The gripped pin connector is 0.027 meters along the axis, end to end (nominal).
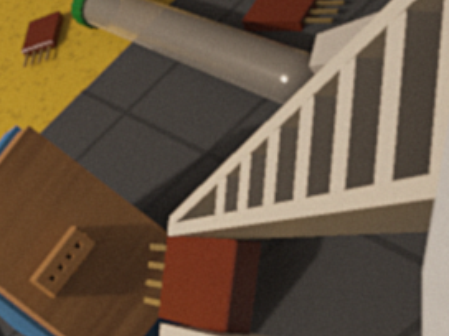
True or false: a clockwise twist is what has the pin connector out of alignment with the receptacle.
False
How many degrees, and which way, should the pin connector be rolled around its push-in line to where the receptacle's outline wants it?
33° clockwise.
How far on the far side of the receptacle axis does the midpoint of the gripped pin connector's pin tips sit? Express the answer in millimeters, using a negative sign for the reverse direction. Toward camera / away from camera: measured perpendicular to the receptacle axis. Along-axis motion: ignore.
+3.5
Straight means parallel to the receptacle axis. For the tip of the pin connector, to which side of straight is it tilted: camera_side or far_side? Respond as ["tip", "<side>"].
["tip", "camera_side"]
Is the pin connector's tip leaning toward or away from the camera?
It's leaning toward the camera.
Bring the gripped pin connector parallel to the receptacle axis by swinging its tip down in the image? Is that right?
Yes
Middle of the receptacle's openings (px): [65, 262]
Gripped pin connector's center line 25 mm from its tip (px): [235, 286]
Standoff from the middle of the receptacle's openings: 39.7 mm
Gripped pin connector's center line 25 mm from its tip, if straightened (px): [220, 275]
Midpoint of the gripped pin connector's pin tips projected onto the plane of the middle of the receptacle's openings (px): [79, 271]
